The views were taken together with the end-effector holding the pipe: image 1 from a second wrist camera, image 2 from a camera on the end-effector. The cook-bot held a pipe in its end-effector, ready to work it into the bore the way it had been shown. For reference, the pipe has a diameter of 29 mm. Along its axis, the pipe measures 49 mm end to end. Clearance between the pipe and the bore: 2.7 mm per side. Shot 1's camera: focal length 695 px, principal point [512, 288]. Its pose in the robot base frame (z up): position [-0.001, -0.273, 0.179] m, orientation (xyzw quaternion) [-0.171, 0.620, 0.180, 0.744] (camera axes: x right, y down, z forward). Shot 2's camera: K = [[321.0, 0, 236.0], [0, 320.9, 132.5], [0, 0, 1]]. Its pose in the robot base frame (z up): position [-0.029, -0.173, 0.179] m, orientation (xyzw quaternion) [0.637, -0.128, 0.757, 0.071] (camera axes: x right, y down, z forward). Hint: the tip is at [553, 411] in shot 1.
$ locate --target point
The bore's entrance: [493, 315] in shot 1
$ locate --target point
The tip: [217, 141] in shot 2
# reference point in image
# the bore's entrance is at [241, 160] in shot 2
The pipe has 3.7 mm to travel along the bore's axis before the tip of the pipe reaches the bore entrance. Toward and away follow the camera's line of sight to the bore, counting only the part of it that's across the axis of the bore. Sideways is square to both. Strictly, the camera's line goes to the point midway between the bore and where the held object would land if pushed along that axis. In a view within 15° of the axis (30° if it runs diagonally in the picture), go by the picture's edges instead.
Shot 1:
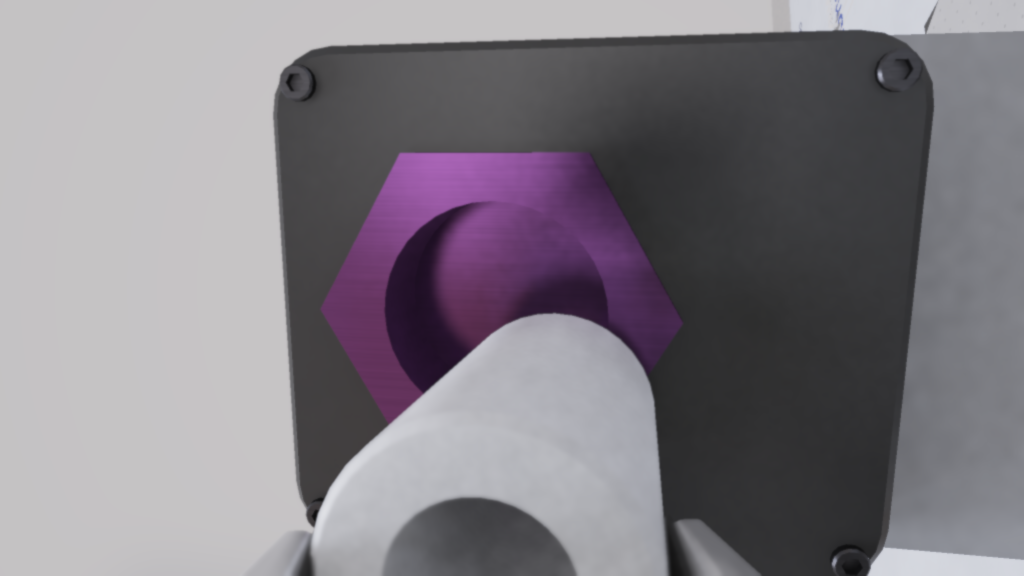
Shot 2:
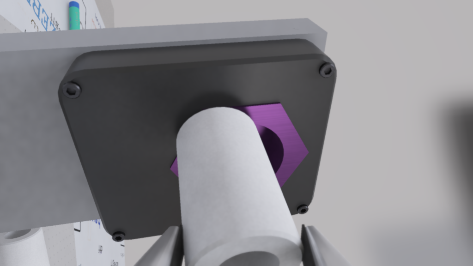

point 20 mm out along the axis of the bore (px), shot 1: [460, 351]
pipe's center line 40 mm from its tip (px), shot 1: [501, 541]
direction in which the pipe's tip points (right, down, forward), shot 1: [0.18, -0.12, 0.98]
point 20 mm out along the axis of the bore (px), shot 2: [253, 196]
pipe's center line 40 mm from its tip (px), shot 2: [239, 238]
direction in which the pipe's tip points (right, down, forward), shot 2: [-0.19, -0.61, 0.77]
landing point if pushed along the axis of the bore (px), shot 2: [216, 135]
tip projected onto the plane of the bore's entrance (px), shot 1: [556, 402]
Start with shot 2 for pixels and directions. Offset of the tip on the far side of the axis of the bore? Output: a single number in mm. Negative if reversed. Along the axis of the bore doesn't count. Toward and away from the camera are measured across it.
-14.9
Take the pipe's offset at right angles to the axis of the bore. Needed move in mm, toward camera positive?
-14.9 mm
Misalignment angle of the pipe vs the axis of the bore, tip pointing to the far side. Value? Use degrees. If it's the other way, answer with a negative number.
-4
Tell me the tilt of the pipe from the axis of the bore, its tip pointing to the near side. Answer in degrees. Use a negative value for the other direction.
+4
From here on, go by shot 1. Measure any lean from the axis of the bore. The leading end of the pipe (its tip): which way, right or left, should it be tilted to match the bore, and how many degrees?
Left, 2°
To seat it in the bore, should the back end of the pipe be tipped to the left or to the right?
right
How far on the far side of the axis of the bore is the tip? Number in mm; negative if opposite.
+7.1
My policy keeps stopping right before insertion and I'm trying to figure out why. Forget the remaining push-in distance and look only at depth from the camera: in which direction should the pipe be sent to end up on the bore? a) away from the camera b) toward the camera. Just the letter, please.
b
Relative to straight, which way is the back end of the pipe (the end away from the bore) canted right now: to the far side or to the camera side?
Camera side
